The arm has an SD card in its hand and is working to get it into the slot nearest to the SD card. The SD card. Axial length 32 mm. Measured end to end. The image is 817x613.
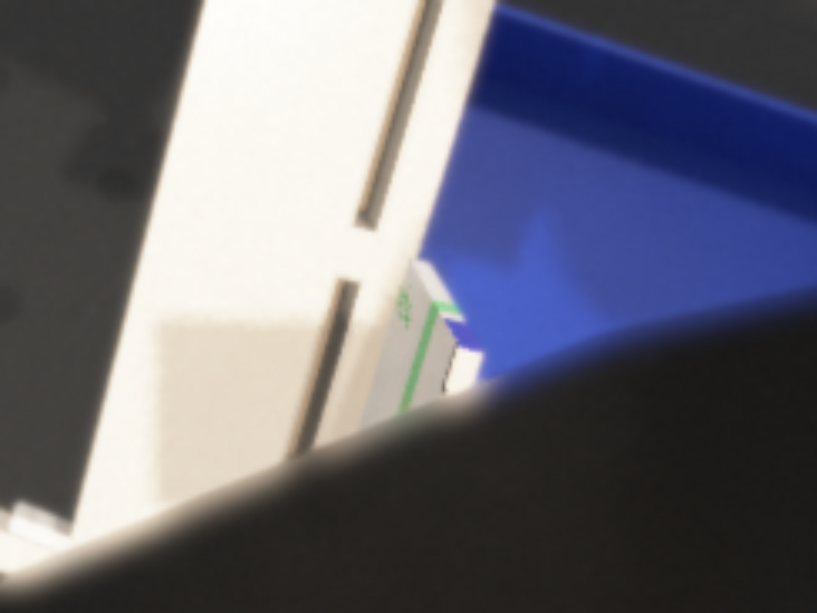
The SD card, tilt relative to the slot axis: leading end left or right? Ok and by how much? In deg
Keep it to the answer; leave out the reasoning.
0°
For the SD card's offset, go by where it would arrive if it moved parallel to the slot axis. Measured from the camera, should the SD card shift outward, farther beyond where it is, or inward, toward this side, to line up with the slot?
Outward
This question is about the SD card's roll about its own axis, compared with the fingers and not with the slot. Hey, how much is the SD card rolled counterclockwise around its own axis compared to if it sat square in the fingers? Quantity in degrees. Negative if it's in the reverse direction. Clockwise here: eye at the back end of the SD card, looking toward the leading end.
-13
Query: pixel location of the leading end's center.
(386, 369)
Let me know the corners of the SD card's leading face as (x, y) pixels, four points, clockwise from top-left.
(408, 257), (428, 262), (364, 476), (345, 471)
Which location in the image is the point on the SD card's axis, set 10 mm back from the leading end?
(397, 399)
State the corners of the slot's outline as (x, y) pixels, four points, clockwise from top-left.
(338, 278), (362, 284), (299, 496), (276, 490)
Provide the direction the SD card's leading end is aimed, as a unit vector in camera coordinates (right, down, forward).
[-0.02, -0.28, 0.96]
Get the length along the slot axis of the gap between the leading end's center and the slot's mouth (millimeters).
3.1 mm
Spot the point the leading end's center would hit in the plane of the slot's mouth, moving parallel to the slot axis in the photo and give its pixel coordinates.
(382, 360)
